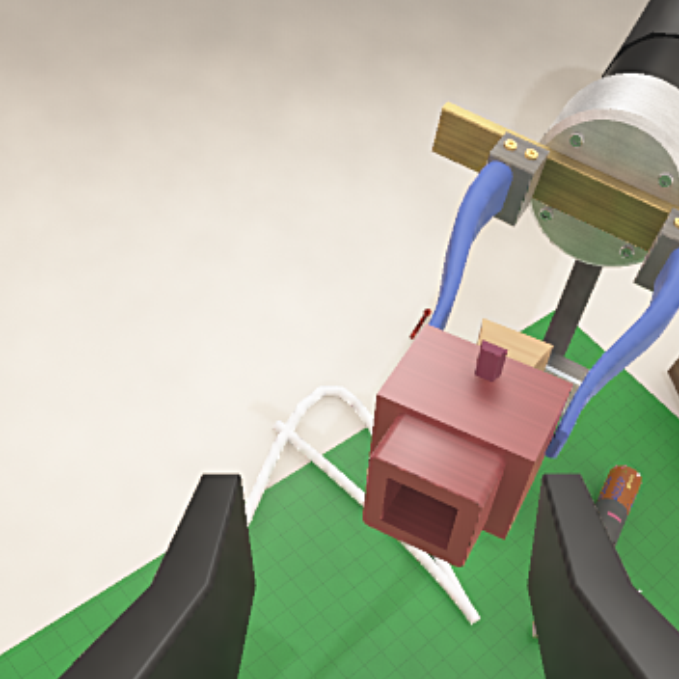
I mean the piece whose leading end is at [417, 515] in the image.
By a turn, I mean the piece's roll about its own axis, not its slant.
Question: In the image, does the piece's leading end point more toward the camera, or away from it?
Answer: toward
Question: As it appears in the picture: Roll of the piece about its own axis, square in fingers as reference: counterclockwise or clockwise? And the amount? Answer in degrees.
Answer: counterclockwise, 5°
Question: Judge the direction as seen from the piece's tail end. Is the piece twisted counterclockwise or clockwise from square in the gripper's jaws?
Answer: clockwise
